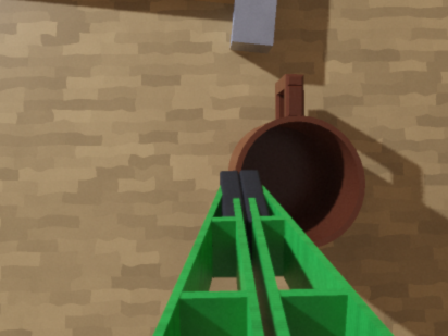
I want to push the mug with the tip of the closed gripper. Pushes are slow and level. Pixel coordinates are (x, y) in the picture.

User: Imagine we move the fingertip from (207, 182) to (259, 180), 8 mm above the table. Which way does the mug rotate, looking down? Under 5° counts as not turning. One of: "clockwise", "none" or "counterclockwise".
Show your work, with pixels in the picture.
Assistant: In the picture, it goes mostly right.
The center of mass is at (286, 167). Projected to the push's height, it's at (280, 166).
The push's line passes below the center of mass.
Pushing right, below the center of mass, turns it counterclockwise.
Answer: counterclockwise
